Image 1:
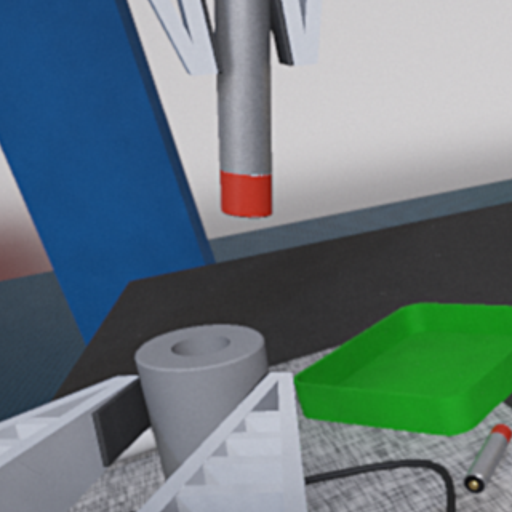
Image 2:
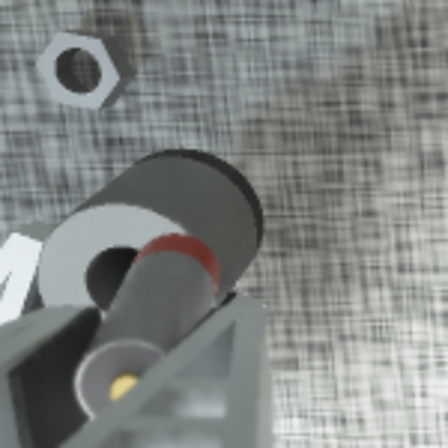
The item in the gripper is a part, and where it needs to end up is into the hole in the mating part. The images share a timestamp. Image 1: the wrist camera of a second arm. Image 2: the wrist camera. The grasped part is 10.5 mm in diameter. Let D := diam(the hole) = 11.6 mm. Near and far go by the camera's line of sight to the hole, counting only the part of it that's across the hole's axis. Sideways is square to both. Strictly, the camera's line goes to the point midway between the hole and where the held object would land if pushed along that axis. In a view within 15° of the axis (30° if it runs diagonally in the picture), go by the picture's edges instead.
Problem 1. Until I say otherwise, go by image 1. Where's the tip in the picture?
[247, 213]
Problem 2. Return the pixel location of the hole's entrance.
[201, 345]
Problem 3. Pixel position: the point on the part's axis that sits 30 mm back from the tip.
[243, 63]
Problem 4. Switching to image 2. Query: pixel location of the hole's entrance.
[126, 283]
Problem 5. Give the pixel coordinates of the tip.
[177, 270]
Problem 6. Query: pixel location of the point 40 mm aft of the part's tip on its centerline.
[134, 374]
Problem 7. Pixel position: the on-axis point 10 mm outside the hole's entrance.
[106, 304]
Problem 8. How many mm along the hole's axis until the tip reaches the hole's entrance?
24.5 mm
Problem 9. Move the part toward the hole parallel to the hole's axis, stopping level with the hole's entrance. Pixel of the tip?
[219, 223]
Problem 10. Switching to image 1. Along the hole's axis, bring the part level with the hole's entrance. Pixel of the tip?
[264, 321]
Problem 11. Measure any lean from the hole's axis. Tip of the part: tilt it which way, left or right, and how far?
8° to the right
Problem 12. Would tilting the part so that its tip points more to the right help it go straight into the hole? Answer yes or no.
yes
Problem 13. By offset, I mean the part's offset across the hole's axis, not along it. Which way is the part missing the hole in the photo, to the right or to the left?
It's missing it to the right.
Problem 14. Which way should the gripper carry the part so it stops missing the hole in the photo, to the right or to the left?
It should carry it to the left.
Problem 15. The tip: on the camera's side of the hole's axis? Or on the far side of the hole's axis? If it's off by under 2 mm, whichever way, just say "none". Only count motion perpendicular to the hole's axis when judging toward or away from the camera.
far side
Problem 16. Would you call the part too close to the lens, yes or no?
No
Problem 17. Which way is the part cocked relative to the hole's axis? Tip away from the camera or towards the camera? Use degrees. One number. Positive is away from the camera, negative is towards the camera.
-1
